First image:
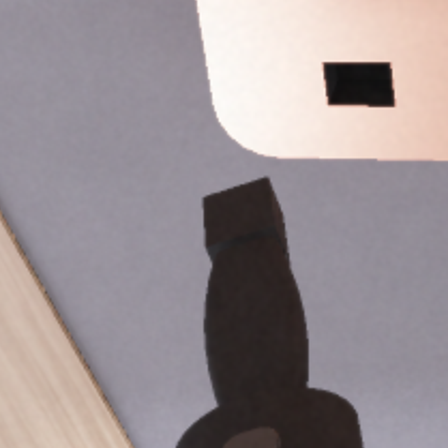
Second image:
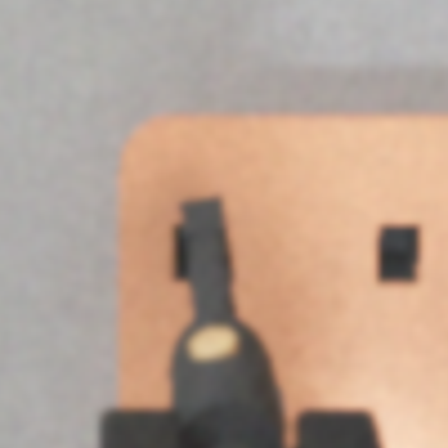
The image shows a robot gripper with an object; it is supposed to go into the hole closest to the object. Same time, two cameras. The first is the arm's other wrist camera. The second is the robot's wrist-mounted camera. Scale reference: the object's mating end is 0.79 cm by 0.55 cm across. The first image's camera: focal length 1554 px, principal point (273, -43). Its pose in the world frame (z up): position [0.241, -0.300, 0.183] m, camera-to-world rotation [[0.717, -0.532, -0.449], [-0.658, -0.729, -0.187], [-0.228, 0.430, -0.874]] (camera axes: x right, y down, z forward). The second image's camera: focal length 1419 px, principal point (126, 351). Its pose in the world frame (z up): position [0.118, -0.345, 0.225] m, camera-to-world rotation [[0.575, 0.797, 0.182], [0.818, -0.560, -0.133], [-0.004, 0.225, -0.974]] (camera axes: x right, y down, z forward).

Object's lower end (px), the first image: (243, 204)
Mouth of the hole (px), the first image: (358, 84)
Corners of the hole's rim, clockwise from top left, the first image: (321, 61), (391, 62), (395, 106), (327, 106)
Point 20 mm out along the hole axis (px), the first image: (328, 170)
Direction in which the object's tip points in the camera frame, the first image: [-0.07, -0.40, 0.91]
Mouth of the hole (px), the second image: (194, 253)
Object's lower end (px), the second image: (205, 224)
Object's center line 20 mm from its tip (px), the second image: (213, 297)
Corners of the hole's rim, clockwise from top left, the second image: (172, 224), (216, 224), (215, 283), (172, 283)
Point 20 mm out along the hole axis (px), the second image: (200, 277)
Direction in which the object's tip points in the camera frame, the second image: [0.00, -0.51, 0.86]
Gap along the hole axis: 27.8 mm
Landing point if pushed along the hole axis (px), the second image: (196, 198)
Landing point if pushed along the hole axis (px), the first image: (295, 82)
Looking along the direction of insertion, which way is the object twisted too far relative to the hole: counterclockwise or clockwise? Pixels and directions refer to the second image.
counterclockwise
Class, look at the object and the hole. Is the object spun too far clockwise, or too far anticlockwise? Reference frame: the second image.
anticlockwise
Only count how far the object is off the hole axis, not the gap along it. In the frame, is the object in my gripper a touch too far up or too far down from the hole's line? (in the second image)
up
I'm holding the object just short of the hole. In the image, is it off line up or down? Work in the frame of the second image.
up
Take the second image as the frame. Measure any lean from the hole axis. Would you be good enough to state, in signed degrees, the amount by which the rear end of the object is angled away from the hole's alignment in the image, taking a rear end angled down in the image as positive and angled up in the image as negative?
+17°
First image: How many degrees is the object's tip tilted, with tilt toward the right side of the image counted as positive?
-16°
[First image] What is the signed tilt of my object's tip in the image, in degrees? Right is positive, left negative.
-16°
